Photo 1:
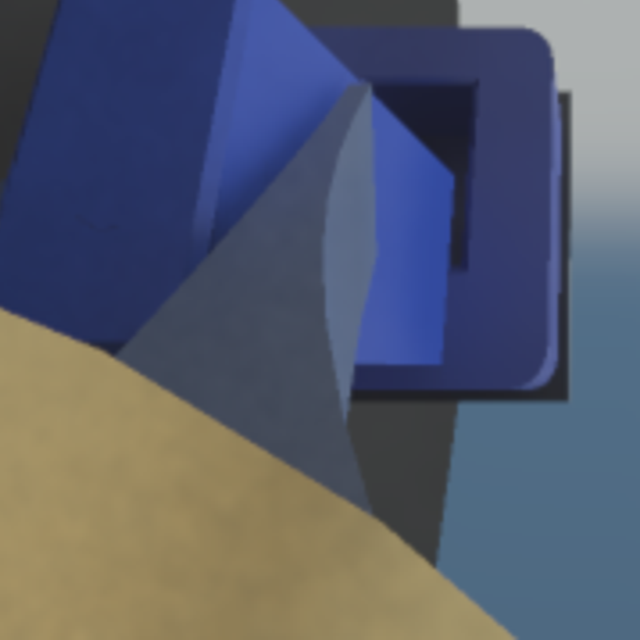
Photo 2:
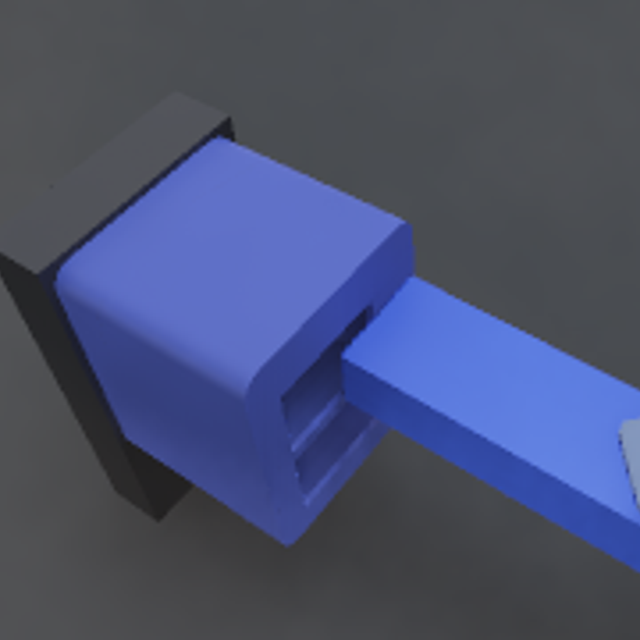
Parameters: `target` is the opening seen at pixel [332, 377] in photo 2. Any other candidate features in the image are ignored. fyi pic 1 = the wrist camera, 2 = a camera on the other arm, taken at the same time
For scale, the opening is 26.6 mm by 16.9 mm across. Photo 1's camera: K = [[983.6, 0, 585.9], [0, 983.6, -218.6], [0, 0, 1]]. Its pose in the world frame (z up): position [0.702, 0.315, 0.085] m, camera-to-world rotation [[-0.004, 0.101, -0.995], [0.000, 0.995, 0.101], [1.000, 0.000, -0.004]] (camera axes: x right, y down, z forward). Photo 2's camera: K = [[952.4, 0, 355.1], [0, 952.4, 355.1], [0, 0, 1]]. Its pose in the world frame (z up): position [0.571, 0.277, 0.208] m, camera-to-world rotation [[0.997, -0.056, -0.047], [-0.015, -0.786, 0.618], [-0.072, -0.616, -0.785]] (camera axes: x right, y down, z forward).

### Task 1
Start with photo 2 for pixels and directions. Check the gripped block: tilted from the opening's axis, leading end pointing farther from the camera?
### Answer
no
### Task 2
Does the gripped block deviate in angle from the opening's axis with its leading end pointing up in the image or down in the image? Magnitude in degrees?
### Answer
up, 1°
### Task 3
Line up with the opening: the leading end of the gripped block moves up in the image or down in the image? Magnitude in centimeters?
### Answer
down, 1.14 cm
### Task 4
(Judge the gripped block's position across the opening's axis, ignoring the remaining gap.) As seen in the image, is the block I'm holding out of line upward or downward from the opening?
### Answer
upward
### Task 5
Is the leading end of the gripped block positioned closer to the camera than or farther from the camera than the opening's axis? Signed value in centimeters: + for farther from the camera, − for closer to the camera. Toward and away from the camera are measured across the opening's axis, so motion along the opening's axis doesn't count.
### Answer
0.74
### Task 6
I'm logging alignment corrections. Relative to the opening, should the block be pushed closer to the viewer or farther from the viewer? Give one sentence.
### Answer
It should be pushed closer to the viewer.
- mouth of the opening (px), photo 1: x=412, y=170
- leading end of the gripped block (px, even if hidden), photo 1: x=398, y=267
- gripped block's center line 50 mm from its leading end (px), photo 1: x=293, y=223
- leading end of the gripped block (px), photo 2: x=375, y=336
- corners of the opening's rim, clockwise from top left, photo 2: x=369, y=306, x=374, y=359, x=295, y=447, x=284, y=397
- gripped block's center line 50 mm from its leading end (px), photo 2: x=596, y=456
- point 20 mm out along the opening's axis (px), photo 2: x=415, y=424
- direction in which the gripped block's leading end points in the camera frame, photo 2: [-0.81, -0.45, 0.37]
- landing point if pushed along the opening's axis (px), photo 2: x=372, y=334
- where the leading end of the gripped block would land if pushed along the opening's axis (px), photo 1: x=399, y=267
